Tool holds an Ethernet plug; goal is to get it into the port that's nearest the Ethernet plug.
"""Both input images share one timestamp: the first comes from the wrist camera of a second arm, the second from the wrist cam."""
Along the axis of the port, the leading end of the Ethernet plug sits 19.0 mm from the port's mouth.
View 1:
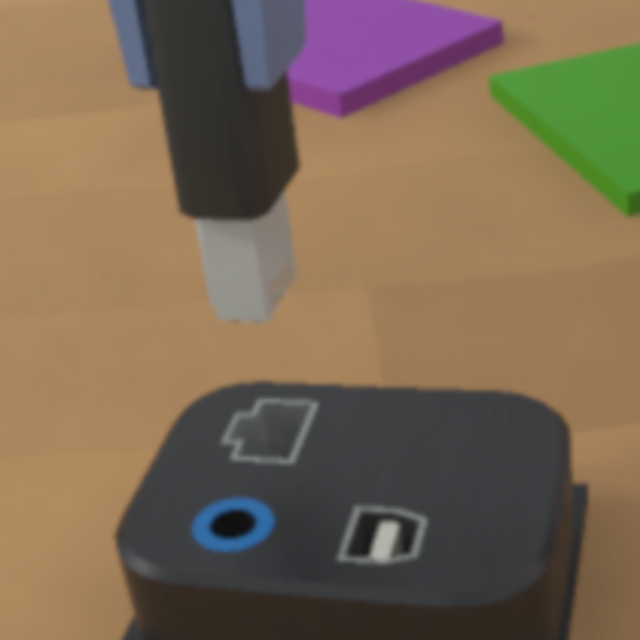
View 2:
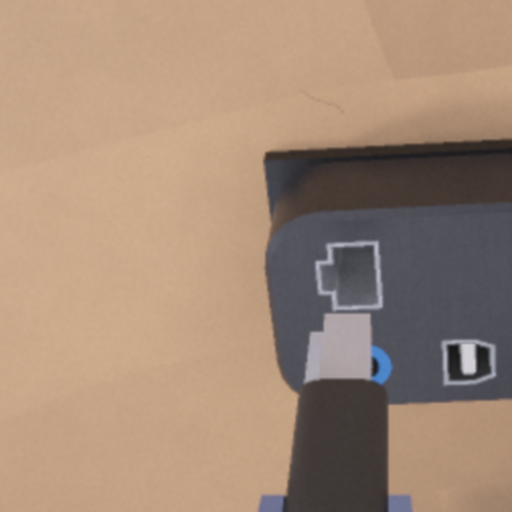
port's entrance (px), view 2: (355, 276)
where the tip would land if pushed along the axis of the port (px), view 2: (353, 265)
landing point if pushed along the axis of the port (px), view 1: (278, 420)
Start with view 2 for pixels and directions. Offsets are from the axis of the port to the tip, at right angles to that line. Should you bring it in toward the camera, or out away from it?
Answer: Out away from it
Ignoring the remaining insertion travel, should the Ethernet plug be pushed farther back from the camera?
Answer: Yes.
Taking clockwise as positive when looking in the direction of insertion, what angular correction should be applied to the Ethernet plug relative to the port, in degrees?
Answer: -3°
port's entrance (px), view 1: (275, 430)
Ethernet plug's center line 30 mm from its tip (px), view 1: (223, 75)
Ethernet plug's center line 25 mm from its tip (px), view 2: (340, 487)
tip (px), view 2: (348, 344)
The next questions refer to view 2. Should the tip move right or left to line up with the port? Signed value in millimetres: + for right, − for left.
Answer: 0.4
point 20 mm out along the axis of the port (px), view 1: (253, 300)
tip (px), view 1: (258, 298)
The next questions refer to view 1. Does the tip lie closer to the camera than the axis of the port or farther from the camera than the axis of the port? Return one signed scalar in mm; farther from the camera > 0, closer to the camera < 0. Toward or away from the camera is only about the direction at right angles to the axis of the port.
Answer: 2.0
